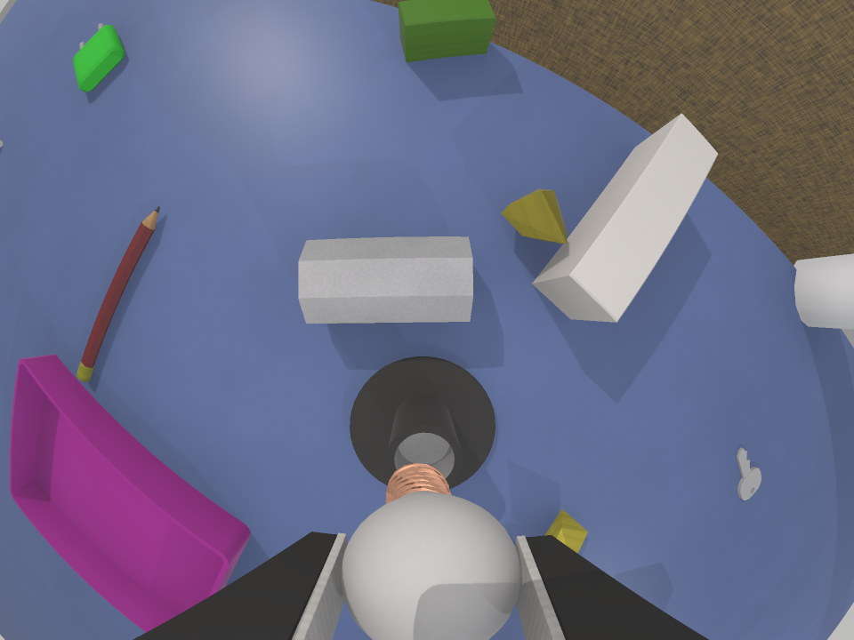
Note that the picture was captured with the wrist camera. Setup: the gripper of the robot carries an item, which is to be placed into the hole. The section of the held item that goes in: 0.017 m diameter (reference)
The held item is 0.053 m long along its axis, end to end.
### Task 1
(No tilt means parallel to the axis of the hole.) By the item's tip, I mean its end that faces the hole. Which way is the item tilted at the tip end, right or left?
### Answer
Left
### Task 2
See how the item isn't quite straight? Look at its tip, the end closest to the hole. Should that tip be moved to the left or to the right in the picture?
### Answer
Right
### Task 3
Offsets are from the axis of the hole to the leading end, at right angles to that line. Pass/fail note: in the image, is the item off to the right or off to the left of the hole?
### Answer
Off to the left
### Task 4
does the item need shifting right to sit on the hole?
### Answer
yes
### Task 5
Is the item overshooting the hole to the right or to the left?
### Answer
left
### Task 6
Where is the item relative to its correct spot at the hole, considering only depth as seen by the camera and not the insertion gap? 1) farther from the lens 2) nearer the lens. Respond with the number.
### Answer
1
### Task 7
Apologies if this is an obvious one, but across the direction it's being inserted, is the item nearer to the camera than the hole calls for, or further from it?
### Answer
further
